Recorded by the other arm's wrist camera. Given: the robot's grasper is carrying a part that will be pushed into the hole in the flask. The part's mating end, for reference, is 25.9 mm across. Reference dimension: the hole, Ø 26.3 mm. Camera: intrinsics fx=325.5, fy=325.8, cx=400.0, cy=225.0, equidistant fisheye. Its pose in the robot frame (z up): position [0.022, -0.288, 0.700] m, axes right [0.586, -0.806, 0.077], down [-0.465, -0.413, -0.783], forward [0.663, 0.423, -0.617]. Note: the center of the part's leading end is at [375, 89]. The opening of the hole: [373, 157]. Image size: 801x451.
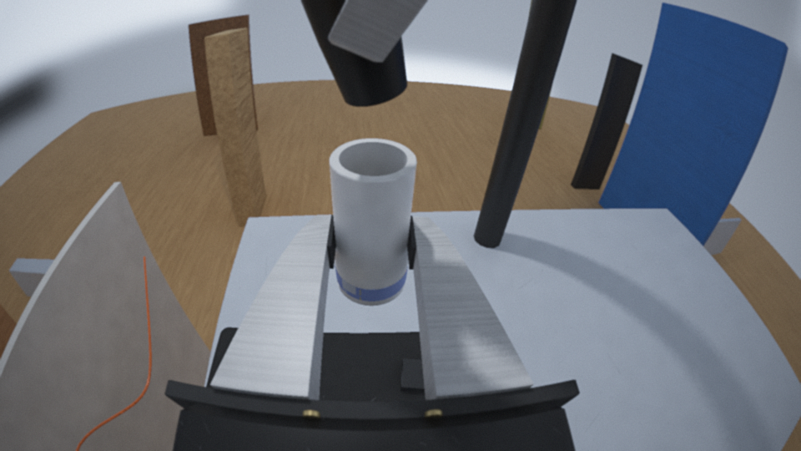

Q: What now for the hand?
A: Tilt the part's tail end 16 degrees right and 10 degrees farther from the camera, pivoting on its leading end. Then push it straight in.

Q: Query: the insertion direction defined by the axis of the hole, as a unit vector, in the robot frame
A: [0.05, 0.03, -1.00]

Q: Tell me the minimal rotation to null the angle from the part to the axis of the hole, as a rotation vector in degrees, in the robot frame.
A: [6, 18, 1]

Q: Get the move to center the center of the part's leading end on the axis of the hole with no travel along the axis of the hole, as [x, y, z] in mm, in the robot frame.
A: [0.0, 0.0, 0.0]

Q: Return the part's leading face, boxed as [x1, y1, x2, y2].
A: [343, 74, 407, 107]

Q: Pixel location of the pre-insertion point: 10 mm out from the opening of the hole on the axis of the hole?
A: [373, 133]

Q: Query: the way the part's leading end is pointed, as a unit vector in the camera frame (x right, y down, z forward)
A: [0.20, 0.60, 0.78]

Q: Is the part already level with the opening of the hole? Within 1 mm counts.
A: No

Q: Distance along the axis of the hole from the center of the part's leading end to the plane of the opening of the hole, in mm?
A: 27.2 mm

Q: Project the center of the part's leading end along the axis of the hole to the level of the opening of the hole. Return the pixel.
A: [373, 157]

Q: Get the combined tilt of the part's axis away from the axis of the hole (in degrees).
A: 19
